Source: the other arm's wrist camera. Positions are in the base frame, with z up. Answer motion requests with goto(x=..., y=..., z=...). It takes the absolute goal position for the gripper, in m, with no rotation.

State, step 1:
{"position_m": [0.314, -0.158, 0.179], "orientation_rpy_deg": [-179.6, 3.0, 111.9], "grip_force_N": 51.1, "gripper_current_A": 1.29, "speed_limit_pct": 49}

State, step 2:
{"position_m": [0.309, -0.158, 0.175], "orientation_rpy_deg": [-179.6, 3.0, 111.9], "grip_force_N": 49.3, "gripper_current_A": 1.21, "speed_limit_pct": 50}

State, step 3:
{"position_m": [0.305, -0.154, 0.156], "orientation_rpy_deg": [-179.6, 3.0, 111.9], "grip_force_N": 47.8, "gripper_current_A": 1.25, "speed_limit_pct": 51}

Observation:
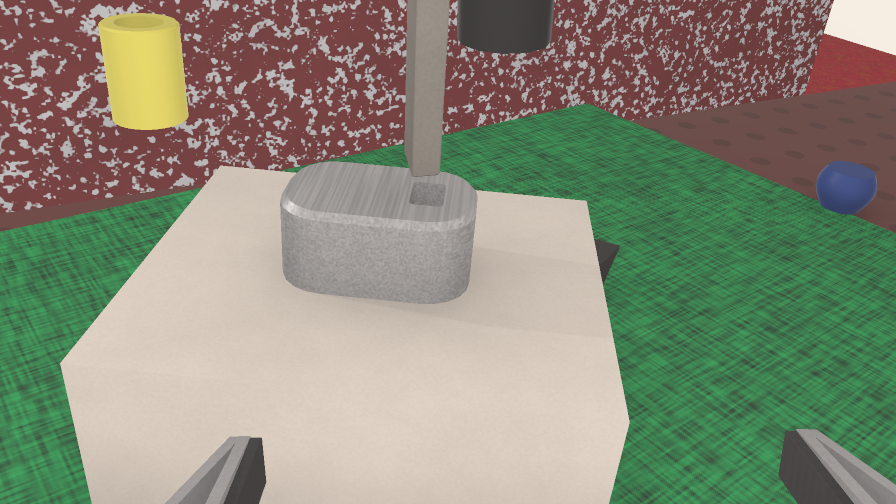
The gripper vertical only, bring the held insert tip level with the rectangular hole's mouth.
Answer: goto(x=0.305, y=-0.154, z=0.148)
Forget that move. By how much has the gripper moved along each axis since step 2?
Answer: [-0.004, 0.004, -0.019]
